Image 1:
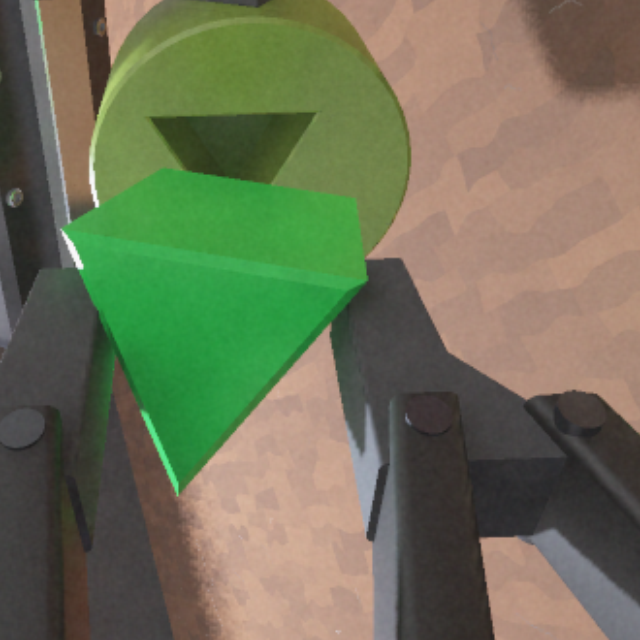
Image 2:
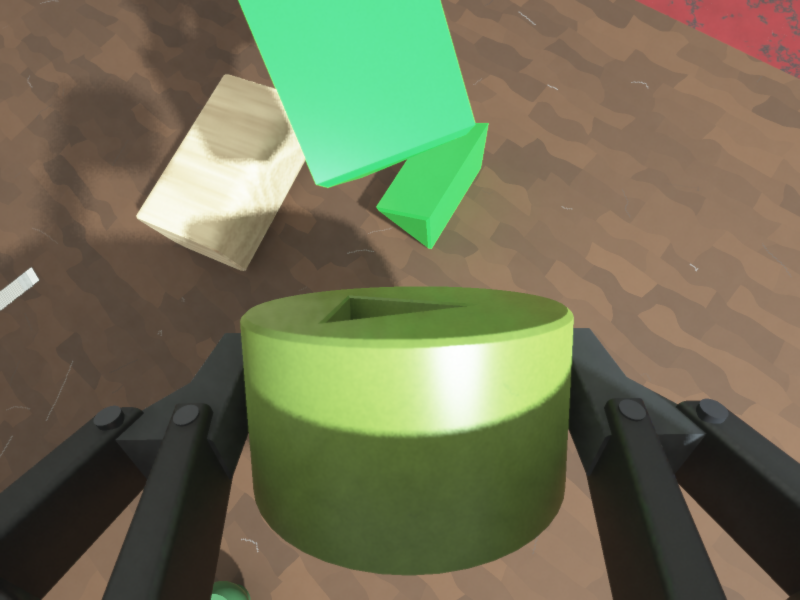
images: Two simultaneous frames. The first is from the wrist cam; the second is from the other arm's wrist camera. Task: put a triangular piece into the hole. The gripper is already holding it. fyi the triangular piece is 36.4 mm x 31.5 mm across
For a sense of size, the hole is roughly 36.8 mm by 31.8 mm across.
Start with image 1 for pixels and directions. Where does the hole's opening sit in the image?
[234, 159]
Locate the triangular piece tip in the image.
[250, 235]
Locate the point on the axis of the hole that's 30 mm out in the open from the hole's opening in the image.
[241, 229]
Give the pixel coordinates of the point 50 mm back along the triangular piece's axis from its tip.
[207, 322]
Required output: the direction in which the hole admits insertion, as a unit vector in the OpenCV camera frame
[-0.04, -0.51, 0.86]
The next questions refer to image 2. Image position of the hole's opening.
[384, 305]
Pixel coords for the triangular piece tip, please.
[385, 166]
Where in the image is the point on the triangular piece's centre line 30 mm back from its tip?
[331, 18]
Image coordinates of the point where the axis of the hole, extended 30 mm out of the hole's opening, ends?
[381, 170]
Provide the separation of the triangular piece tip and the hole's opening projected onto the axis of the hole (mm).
31.1 mm
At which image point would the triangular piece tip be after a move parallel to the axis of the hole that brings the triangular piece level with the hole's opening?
[388, 304]
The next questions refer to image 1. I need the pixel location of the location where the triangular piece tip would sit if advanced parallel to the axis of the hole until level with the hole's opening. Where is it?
[242, 162]
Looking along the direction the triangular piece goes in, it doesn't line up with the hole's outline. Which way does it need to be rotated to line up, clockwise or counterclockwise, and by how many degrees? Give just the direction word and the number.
counterclockwise 8
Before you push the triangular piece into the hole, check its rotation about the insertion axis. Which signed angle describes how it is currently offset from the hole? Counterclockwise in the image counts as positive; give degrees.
-8°
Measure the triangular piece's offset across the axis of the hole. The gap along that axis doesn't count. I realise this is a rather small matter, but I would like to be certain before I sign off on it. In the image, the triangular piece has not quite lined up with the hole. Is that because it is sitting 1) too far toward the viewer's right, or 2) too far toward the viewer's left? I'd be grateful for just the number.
1
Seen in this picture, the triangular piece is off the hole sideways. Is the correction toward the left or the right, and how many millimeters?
Toward the left, 1.7 mm
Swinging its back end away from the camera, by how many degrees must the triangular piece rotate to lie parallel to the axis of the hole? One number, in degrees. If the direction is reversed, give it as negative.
20
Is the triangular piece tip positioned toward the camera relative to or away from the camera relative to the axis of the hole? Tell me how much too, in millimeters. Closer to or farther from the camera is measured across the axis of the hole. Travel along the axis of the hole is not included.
Away, 0.9 mm
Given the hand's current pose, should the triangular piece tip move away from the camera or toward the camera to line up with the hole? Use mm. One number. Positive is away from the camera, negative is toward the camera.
-0.9
